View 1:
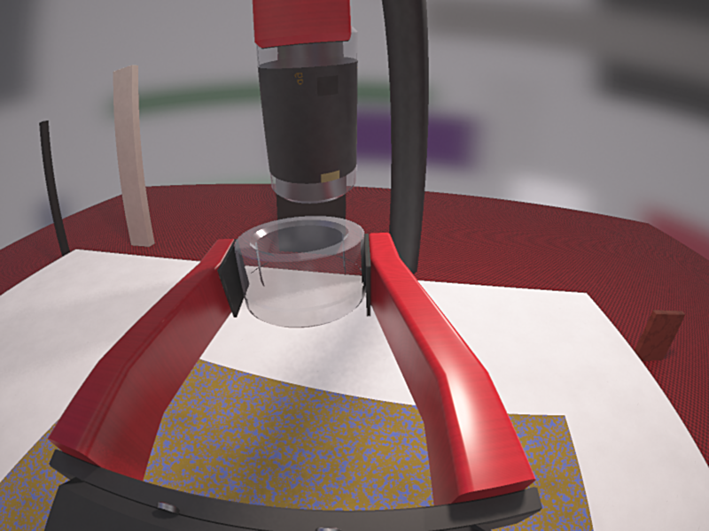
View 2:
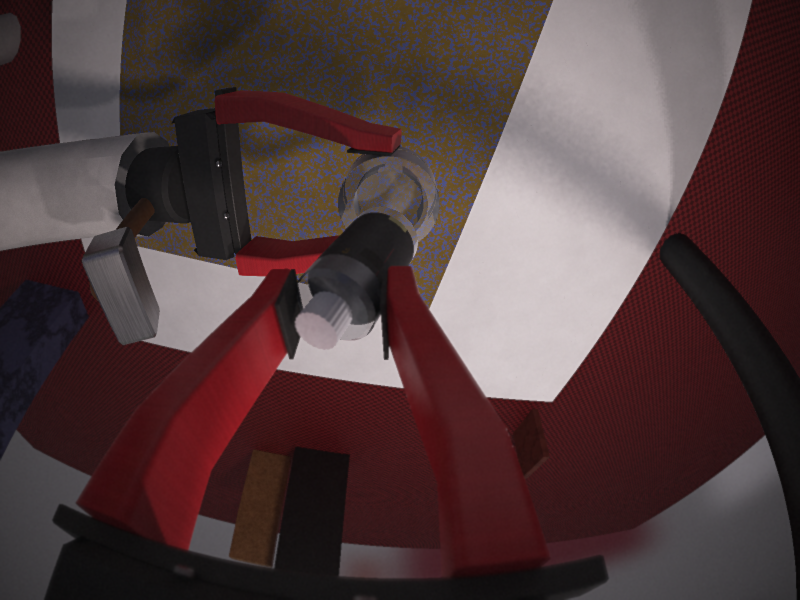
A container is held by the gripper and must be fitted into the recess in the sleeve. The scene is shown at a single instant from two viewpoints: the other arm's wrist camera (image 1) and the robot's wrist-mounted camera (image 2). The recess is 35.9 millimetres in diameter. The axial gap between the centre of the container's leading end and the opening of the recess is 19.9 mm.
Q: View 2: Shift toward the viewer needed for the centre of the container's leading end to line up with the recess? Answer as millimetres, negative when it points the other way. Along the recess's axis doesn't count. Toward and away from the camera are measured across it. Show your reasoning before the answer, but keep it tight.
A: View 2: leading end at (386, 236), recess at (388, 206)
View 1: leading end at (314, 184), recess at (298, 234)
Let g be the gap along the axis, d the offset away from view 2's camera, and s the offset to the right in view 2
s ≈ 0.3 mm
In view 2 it looks 14.4 mm out along the axis: 0.37 g + 0.93 d = 14.4
In view 1 it looks 18.3 mm out along the axis: 0.95 g - 0.08 d + 0.31 s = 18.3
Solving: g = 19.8 mm, d = 7.6 mm
So: 7.6
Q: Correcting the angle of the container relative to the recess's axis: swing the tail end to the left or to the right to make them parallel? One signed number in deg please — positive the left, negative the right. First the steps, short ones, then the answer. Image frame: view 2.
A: Leading end at (386, 236)
50 mm back along its center line: (340, 297)
If it were straight, that would be at (380, 298)
The difference has a component of 40.6 px to the left
At about 2.76 px/mm, that's 40.6 / 2.76 = 14.7 mm
Its tail end leans asin(14.7 / 50) = 17° that way, so its leading end points to the right
So: -17
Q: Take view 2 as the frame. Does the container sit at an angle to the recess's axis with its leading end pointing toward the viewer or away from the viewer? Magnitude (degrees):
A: 3 deg toward
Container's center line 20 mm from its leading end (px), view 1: (311, 134)
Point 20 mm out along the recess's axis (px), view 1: (294, 185)
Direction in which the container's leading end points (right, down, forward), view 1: [-0.01, 0.74, 0.67]
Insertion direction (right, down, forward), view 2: [0.01, -0.59, 0.81]
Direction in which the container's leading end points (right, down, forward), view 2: [0.31, -0.58, 0.76]
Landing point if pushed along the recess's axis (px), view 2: (387, 219)
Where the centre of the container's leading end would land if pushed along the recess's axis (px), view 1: (317, 233)
